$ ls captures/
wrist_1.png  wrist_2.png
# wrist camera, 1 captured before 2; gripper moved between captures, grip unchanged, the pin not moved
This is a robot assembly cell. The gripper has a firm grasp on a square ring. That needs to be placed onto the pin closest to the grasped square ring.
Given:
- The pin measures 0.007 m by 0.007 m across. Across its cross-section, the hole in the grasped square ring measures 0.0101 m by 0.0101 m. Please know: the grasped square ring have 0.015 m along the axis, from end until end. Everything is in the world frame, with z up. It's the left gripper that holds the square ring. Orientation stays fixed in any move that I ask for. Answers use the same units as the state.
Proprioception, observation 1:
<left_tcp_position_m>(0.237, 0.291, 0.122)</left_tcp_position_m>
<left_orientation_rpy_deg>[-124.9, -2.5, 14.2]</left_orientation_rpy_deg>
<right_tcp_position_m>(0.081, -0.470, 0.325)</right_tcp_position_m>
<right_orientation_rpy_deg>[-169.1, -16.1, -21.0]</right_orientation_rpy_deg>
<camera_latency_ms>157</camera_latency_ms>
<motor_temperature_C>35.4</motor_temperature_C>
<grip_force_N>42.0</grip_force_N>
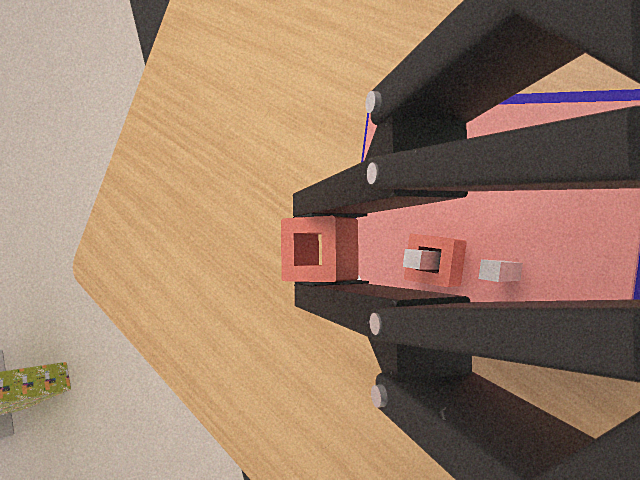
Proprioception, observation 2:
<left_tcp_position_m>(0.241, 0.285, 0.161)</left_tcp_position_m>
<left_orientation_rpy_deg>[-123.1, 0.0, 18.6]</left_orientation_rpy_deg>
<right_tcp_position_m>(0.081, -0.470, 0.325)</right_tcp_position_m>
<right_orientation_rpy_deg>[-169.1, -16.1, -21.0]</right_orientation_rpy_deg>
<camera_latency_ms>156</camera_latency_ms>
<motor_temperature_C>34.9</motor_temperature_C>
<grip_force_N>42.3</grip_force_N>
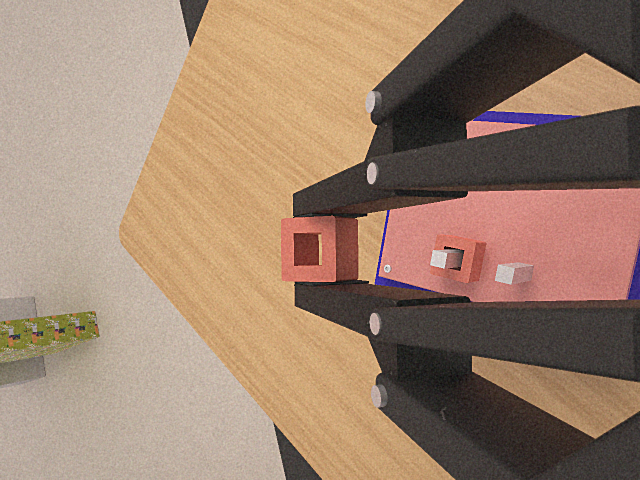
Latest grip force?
42.3 N

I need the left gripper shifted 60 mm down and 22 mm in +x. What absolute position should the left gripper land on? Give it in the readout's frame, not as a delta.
(0.263, 0.285, 0.101)
